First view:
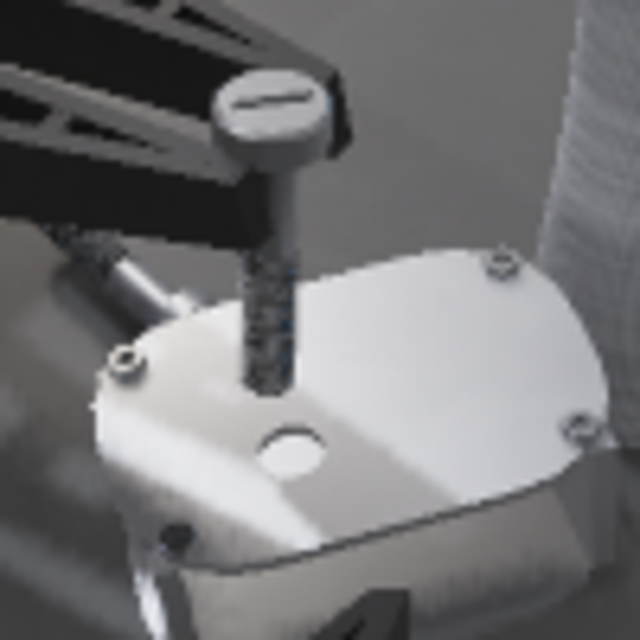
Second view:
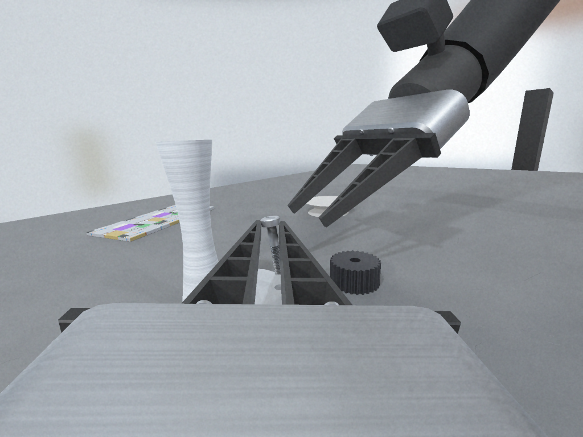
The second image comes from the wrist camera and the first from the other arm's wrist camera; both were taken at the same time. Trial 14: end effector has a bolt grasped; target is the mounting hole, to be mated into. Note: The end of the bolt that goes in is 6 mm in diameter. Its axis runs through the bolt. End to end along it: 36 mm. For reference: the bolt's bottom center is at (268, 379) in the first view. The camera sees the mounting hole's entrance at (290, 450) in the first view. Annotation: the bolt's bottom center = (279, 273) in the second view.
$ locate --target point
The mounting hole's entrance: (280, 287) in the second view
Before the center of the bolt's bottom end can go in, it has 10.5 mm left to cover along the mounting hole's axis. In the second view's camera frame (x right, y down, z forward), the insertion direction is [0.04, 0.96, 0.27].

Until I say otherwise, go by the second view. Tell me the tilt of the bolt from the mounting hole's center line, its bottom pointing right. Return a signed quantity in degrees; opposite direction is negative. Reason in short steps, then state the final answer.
Bottom at (279, 273)
30 mm back along its center line: (271, 226)
If it were straight, that would be at (277, 227)
The difference has a component of 5.8 px left
At about 1.69 px/mm, that's 5.8 / 1.69 = 3.4 mm
Its tail end leans asin(3.4 / 30) = 7° that way, so its bottom points right
So: 7
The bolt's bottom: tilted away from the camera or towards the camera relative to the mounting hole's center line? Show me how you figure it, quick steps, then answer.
If it were straight, the bolt would be seen about 63° from end-on
It's seen about 67° from end-on
Its tail end leans 67 - 63 = 4° away from the camera, so its bottom points towards the camera
So: towards
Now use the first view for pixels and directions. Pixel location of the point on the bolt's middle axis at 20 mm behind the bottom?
(269, 230)
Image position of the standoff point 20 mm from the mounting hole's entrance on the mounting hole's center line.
(269, 319)
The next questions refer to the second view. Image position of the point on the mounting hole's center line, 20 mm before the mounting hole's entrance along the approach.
(278, 258)
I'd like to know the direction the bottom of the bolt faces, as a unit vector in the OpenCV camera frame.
[0.16, 0.96, 0.21]
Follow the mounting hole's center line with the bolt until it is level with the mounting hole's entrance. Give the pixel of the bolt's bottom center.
(280, 288)
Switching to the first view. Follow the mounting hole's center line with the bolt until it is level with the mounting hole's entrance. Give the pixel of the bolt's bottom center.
(279, 445)
